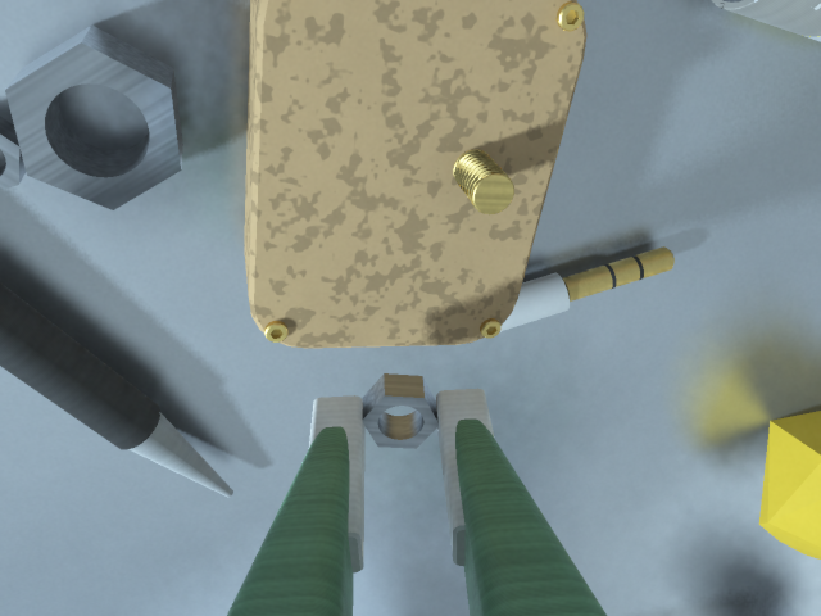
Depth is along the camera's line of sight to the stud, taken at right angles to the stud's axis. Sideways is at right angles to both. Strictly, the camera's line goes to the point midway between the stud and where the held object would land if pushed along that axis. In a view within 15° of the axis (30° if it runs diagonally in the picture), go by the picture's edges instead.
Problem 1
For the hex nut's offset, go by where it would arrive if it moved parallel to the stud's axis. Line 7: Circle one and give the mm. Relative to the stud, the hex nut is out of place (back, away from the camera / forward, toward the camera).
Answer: Back, away from the camera, 29 mm

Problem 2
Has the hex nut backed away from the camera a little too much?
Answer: Yes

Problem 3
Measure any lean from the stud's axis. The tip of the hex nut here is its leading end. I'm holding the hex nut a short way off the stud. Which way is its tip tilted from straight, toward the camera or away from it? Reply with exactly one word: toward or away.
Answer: away

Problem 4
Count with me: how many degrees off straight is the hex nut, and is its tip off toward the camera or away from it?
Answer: 6 degrees, away from the camera.

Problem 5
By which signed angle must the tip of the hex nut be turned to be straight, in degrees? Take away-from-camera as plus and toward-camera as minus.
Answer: -6°

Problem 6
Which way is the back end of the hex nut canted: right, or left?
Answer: It's canted left.

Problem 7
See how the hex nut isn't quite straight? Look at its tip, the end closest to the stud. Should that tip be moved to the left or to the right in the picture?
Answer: Left

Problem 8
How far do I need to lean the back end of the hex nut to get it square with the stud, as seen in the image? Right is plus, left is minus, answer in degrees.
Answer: 10°

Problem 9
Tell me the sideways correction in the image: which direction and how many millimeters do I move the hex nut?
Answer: Right, 33 mm

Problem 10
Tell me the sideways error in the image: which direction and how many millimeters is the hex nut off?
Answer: Left, 33 mm

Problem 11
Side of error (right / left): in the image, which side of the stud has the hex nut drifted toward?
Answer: Left
